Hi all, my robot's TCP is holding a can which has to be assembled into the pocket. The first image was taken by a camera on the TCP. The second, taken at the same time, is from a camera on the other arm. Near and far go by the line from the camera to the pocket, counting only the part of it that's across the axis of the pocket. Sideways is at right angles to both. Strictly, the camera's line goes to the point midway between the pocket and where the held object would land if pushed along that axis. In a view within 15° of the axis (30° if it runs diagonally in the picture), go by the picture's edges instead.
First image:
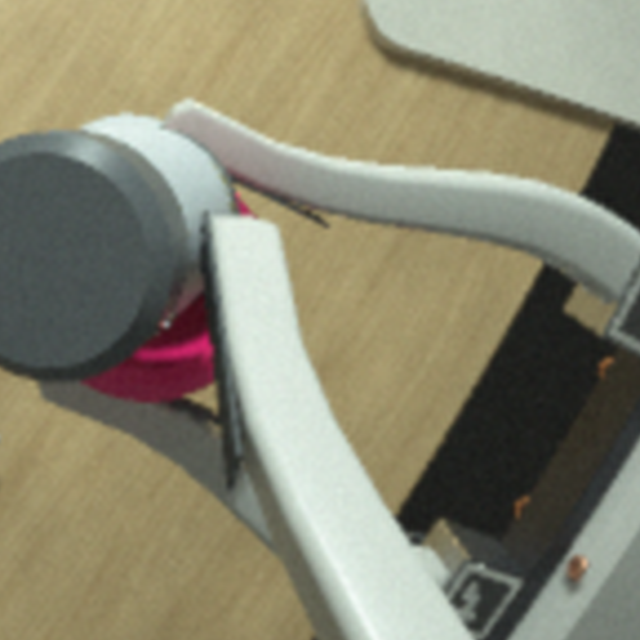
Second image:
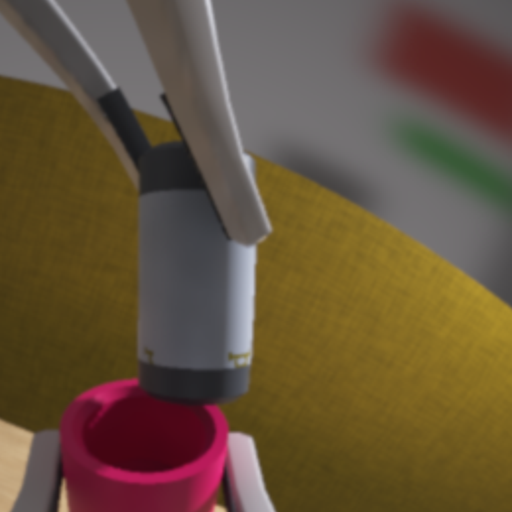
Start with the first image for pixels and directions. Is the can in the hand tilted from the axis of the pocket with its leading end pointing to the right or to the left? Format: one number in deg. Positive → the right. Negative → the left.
+13
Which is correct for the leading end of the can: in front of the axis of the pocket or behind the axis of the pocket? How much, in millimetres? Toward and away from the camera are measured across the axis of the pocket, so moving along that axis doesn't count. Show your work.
The first image: leading end at [155, 214], pocket at [153, 287]
The second image: leading end at [193, 393], pocket at [144, 424]
Let g be the gap along the axis, d the offset away from the first image's camera, and s the offset to the right in the first image
s ≈ 4.1 mm
In the first image it looks -9.9 mm out along the axis: 0.31 g + 0.95 d - 0.04 s = -9.9
In the second image it looks 7.4 mm out along the axis: 0.8 g - 0.46 d - 0.39 s = 7.4
Solving: g = 4.5 mm, d = -11.7 mm
Answer: in front, 11.7 mm
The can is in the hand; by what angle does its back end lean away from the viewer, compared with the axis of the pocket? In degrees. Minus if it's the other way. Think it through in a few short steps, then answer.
Leading end at [155, 214]
50 mm back along its center line: [54, 256]
If it were straight, that would be at [204, 328]
The difference has a component of 111.8 px toward the viewer
At about 9.61 px/mm, that's 111.8 / 9.61 = 11.6 mm
Its back end leans asin(11.6 / 50) = 13° that way, so its leading end points away from the viewer
Answer: -13
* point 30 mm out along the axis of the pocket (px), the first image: [175, 357]
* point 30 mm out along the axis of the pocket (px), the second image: [148, 296]
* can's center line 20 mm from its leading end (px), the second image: [195, 304]
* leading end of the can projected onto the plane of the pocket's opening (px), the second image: [191, 409]
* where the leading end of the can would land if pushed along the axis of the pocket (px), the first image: [152, 206]
